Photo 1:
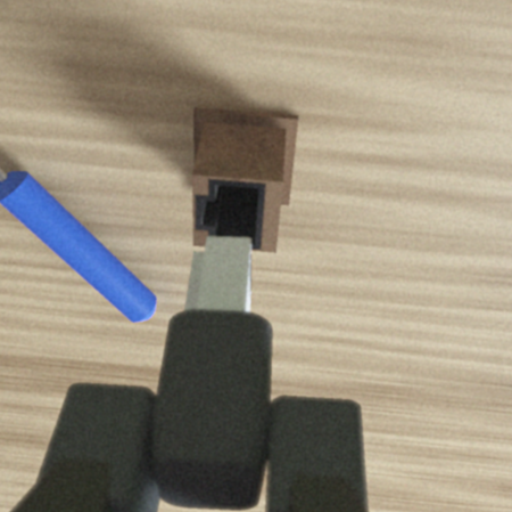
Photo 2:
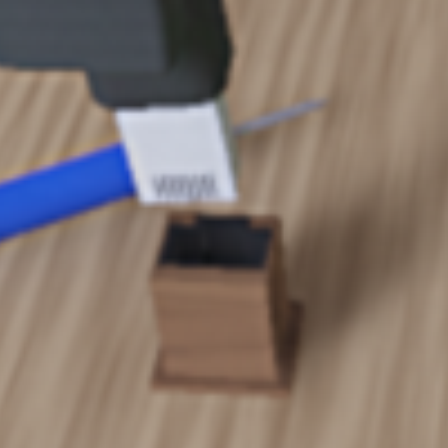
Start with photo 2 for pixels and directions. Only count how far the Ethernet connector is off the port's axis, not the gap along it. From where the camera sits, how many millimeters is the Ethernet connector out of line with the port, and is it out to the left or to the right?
2 mm, to the left
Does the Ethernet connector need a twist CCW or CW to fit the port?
It needs a 2° twist CW.
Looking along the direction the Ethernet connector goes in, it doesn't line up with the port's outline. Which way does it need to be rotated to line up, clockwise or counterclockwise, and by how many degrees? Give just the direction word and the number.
clockwise 2
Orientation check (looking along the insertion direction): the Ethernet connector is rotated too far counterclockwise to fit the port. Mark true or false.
True
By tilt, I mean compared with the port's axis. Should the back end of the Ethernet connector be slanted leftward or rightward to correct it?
It should be slanted rightward.
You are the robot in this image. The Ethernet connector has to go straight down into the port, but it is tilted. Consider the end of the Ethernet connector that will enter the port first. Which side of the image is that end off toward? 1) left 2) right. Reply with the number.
2
